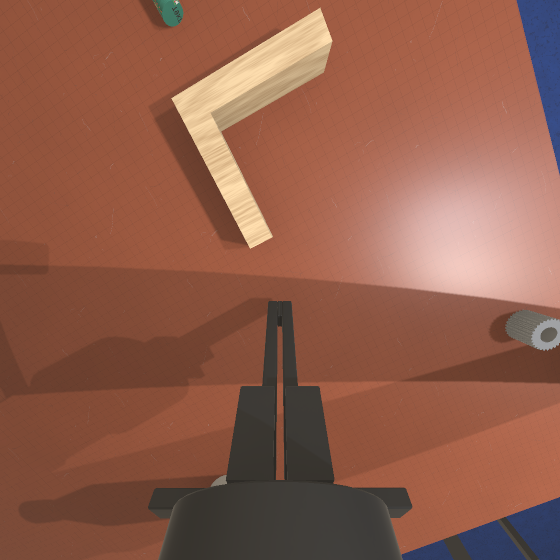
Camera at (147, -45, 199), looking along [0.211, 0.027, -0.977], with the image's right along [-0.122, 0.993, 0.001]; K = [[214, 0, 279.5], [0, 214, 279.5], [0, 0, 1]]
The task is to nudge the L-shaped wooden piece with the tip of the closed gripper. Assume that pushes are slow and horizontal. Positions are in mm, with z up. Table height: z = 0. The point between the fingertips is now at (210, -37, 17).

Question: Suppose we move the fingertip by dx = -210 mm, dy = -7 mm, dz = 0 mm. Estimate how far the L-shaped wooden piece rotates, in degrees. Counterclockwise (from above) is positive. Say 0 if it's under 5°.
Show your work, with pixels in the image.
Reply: The push goes from (279, 306) to (307, 15).
In the image, it goes mostly up.
The center of mass is at (244, 134).
The push's line passes right of the center of mass.
Pushing up, right of the center of mass, turns it counterclockwise.
Answer: 20

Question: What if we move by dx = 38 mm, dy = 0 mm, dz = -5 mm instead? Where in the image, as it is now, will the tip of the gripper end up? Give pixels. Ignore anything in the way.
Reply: (275, 342)
